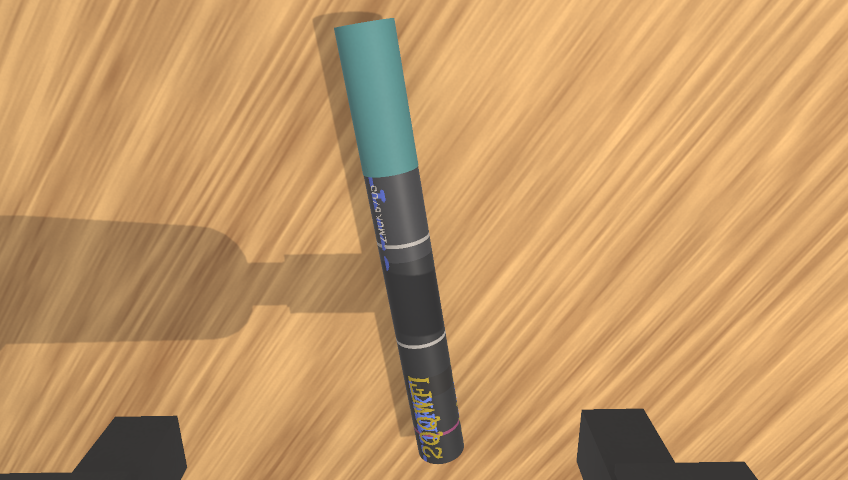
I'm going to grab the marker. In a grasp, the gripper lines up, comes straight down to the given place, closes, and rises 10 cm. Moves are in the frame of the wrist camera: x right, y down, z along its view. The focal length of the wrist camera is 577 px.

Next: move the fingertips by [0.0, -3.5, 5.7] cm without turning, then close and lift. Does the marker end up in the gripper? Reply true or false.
true

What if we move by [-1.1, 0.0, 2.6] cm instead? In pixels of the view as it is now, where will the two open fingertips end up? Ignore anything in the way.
[184, 402] and [507, 397]

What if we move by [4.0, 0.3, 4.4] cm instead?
[386, 393] and [674, 389]

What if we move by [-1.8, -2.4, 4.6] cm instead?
[189, 300] and [474, 296]

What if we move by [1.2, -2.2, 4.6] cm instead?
[293, 308] and [577, 304]
